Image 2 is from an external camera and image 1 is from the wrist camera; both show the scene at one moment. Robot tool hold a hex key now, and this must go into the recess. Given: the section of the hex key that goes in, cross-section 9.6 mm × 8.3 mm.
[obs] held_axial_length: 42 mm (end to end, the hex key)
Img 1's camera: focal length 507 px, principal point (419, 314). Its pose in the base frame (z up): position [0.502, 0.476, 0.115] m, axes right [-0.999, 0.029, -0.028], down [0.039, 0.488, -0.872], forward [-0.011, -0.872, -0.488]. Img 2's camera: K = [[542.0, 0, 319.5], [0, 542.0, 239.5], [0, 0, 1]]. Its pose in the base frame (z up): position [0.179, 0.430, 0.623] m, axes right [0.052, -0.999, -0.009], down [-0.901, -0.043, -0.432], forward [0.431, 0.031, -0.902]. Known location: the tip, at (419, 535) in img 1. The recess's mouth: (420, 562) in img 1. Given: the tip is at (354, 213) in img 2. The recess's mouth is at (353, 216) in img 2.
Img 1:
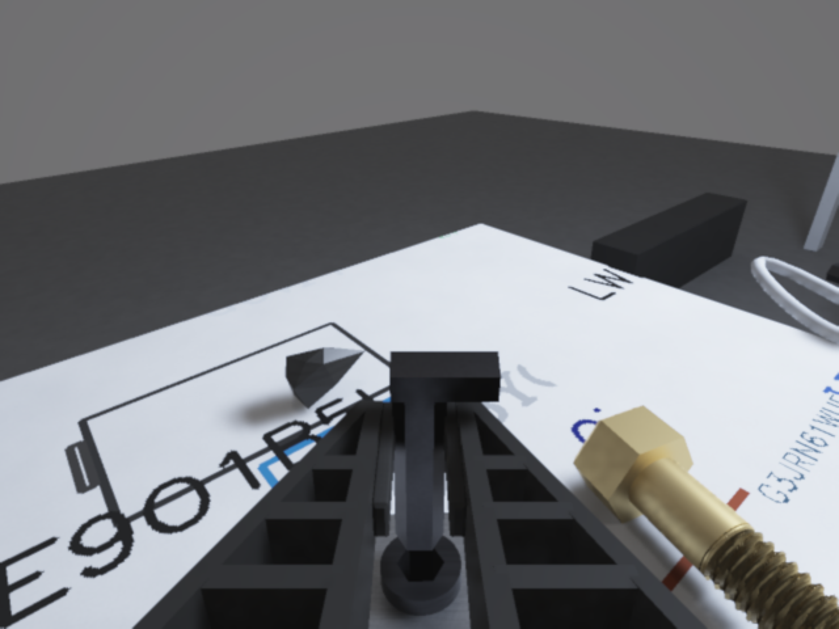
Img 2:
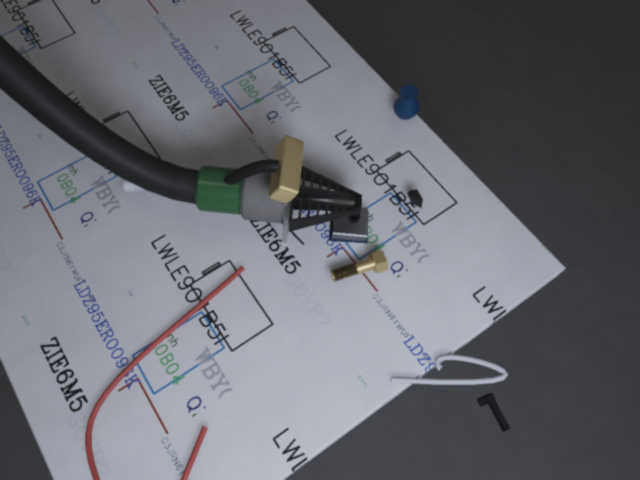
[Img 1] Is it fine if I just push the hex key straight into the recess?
Yes. It's lined up and straight, so slide it straight in.
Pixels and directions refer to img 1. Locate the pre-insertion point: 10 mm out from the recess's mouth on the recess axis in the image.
(419, 527)
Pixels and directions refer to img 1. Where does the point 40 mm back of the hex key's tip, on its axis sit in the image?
(419, 360)
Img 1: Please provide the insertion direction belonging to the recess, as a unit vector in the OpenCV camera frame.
[0.03, 0.90, 0.43]
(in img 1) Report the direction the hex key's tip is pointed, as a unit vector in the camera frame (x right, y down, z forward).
[0.00, 0.91, 0.42]
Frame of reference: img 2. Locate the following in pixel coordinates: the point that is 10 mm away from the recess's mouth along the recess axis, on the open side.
(354, 212)
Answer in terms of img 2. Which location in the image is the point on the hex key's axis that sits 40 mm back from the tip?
(358, 197)
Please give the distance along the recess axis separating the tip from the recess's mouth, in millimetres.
8 mm
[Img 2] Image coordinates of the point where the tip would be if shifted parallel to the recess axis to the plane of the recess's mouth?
(353, 216)
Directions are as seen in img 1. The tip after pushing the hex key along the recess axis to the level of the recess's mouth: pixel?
(420, 563)
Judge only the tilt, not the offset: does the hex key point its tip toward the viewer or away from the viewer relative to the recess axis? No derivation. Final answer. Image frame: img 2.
Away
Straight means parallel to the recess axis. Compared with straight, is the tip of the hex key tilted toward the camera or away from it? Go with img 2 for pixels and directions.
The tip is tilted 2° away from the camera.
